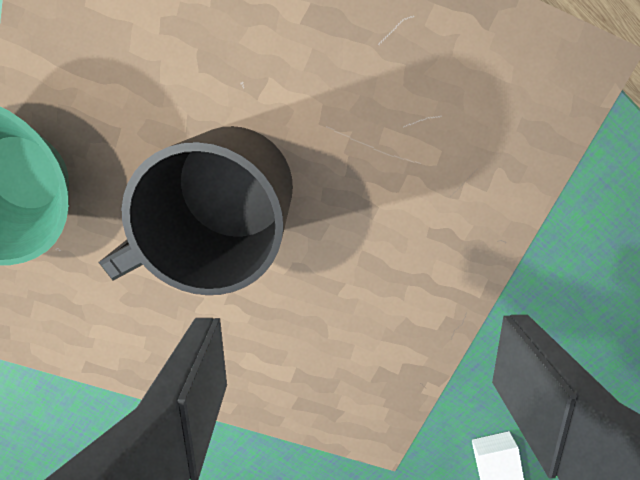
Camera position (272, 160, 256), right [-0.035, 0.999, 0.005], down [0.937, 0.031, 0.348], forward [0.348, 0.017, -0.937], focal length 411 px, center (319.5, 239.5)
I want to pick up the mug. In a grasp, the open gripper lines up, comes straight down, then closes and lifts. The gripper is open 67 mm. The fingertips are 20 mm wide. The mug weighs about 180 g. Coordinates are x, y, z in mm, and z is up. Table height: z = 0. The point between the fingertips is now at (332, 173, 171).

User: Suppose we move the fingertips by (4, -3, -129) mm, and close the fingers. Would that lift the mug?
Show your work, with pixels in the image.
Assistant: Open fingertips: (269, 214) and (392, 213)
Their height above the table: 42 mm
Way in: clear.
The fingers overlap it by 37 mm from their tips.
Width at the pads: 4 mm
Once gripped, the pads press on it about 5° from head-on.
Weight: about 180 g
Center of mass: (214, 204), 39 mm horizontally from the middle of where it's gripped
The pads can hold that.
Answer: Yes
